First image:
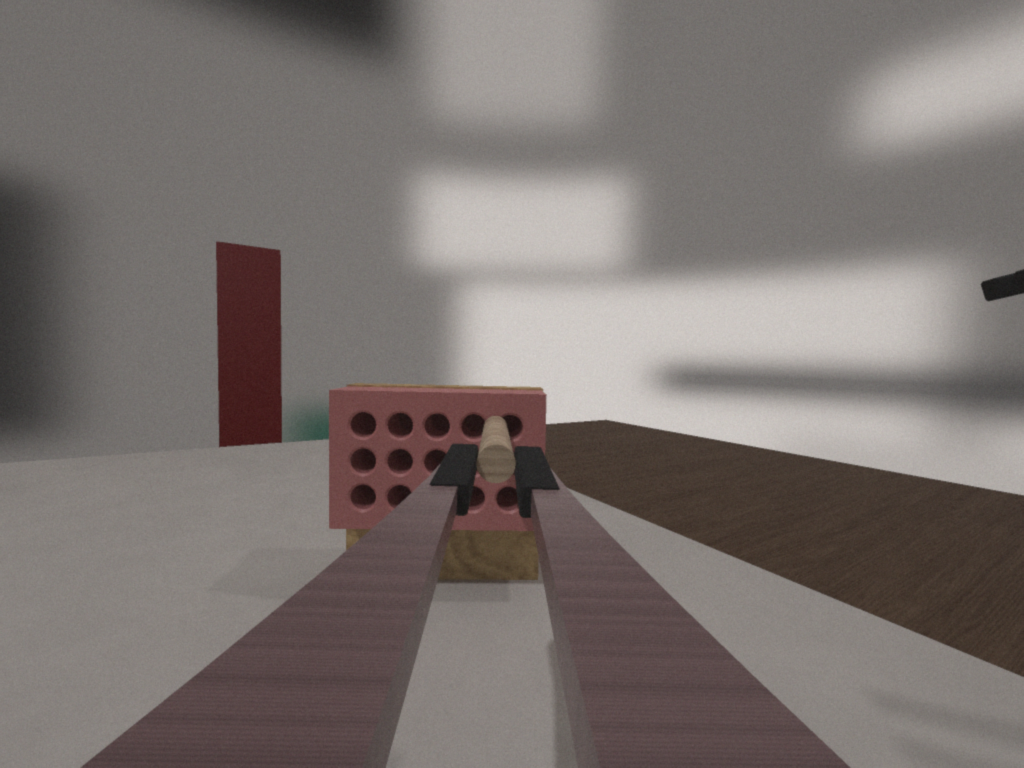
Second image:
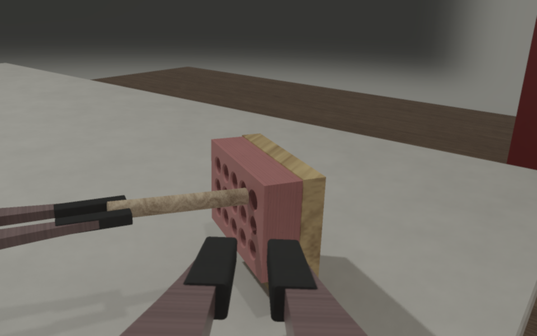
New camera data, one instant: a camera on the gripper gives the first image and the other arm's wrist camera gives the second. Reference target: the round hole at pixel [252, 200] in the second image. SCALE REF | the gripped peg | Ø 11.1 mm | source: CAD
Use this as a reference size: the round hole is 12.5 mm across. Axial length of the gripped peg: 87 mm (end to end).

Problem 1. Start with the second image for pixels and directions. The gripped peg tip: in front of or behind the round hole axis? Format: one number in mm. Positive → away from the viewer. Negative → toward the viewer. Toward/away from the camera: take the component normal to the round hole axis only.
6
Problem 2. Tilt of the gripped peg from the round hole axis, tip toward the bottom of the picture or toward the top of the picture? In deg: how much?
2° down
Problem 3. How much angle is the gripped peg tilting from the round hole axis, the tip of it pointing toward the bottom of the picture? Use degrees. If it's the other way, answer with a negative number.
2
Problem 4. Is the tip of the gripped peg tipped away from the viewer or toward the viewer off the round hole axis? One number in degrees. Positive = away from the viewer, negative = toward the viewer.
1
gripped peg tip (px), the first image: (495, 427)
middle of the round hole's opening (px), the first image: (510, 427)
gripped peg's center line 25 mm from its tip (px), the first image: (495, 434)
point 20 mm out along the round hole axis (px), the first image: (511, 434)
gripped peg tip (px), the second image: (245, 196)
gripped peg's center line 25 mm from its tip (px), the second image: (209, 200)
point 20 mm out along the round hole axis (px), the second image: (223, 204)
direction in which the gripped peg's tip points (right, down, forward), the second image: [0.91, -0.08, 0.42]
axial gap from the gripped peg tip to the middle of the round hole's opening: 2 mm
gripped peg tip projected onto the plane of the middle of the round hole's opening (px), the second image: (248, 195)
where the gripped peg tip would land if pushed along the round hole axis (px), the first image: (495, 426)
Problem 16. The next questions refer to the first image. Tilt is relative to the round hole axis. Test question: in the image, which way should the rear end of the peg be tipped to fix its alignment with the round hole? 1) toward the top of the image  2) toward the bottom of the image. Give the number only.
2
